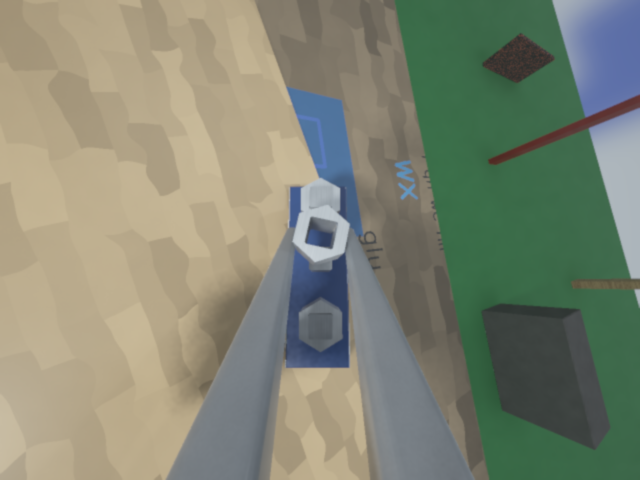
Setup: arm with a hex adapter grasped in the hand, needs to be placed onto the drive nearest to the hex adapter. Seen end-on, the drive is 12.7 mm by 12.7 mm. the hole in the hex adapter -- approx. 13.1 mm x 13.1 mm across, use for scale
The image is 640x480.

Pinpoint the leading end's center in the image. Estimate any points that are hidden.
(319, 242)
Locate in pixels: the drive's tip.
(320, 258)
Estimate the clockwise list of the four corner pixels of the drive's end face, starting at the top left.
(309, 247), (331, 247), (332, 269), (309, 269)
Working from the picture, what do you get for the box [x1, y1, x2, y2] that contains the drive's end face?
[309, 247, 332, 269]
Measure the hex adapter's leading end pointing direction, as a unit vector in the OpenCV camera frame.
[-0.05, 0.18, 0.98]
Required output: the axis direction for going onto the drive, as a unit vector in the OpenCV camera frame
[0.00, 0.18, 0.98]
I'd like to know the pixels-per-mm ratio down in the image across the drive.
1.8
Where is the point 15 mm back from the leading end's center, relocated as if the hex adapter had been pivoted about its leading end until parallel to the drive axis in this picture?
(319, 237)
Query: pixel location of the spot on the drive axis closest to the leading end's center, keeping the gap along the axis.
(320, 258)
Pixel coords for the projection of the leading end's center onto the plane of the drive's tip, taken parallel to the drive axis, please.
(319, 242)
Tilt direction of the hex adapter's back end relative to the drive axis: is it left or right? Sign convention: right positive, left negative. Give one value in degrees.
2.6
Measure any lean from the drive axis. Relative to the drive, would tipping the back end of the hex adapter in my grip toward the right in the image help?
No
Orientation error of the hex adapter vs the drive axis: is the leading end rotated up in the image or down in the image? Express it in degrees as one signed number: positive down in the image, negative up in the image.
0.2
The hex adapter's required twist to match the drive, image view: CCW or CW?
CCW
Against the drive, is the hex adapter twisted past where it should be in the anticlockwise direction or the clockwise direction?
clockwise
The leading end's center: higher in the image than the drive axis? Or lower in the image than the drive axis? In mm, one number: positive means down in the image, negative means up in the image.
-8.9
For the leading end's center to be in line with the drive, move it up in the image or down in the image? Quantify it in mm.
8.9 mm down
